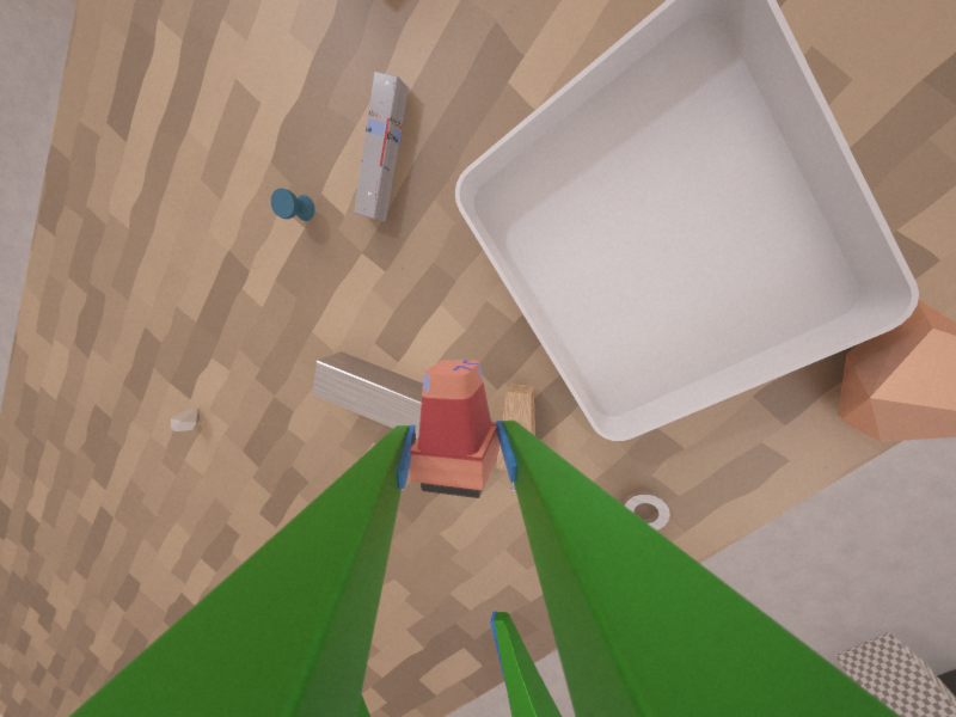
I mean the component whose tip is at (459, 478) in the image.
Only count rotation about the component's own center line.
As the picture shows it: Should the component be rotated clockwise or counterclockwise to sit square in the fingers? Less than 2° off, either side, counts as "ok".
Counterclockwise
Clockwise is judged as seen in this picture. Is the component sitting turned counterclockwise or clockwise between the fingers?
Clockwise
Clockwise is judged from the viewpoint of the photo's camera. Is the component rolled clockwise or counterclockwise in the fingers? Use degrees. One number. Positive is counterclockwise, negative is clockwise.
-19
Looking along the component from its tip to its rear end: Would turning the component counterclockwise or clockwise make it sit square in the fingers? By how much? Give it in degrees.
Clockwise, 19°
